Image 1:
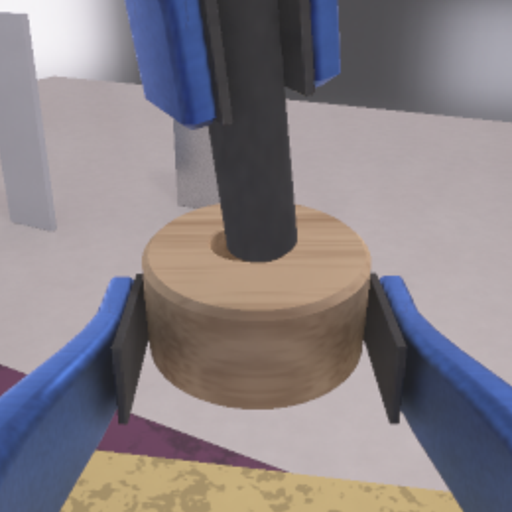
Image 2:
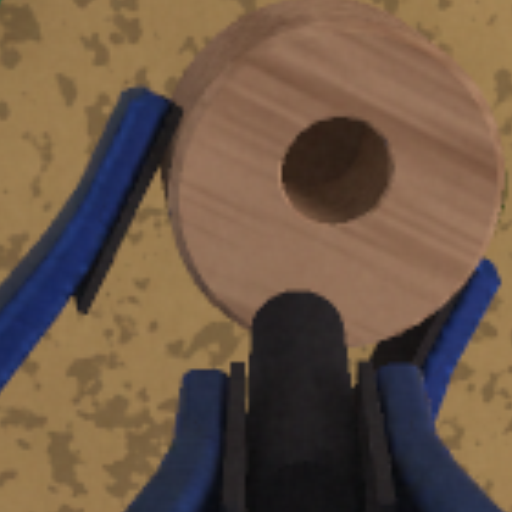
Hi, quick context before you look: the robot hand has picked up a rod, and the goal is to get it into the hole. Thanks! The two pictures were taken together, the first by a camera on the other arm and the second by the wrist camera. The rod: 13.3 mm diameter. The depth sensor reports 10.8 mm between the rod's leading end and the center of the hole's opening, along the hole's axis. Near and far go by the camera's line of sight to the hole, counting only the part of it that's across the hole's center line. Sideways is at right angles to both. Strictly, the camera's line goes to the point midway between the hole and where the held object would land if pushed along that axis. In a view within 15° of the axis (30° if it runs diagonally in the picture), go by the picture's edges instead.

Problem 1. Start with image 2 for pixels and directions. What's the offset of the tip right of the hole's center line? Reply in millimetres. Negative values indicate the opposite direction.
-15.2
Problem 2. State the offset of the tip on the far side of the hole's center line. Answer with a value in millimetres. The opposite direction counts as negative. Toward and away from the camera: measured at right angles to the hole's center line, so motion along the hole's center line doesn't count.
14.5
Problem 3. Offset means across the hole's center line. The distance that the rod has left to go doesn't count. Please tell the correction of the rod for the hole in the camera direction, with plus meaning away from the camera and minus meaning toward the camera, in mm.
-14.5 mm
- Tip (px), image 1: (262, 246)
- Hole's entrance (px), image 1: (245, 241)
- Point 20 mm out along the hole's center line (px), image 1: (245, 156)
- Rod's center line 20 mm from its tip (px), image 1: (250, 149)
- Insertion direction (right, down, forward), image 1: [0.01, 0.84, 0.54]
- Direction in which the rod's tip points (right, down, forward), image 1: [0.13, 0.80, 0.59]
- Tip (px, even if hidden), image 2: (297, 330)
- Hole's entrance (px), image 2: (336, 172)
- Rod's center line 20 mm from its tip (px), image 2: (300, 391)
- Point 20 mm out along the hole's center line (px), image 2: (364, 213)
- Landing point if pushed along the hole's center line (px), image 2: (286, 303)
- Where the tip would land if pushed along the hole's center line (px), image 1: (262, 294)
